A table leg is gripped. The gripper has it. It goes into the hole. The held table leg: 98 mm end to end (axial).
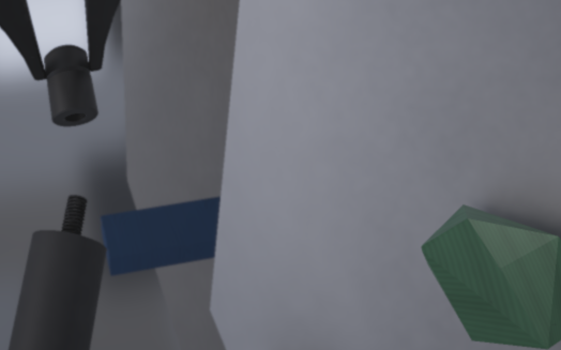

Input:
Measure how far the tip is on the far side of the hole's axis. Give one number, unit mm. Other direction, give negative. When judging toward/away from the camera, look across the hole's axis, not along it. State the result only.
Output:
+0.8
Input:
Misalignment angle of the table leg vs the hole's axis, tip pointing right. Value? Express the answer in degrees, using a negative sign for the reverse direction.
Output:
+19
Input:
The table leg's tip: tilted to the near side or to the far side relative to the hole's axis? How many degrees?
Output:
8 degrees to the far side
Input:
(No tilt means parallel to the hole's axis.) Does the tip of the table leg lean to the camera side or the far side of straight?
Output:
It leans to the far side, by 8°.
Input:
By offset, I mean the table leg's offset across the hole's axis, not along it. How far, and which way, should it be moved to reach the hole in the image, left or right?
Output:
3.1 mm right
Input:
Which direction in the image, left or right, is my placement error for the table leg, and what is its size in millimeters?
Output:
Left, 3.1 mm
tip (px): [77, 198]
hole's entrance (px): [75, 118]
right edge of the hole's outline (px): [85, 116]
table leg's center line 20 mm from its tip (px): [63, 274]
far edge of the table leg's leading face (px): [77, 201]
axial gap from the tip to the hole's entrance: 24.1 mm
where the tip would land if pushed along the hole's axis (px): [66, 120]
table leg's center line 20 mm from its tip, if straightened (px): [89, 276]
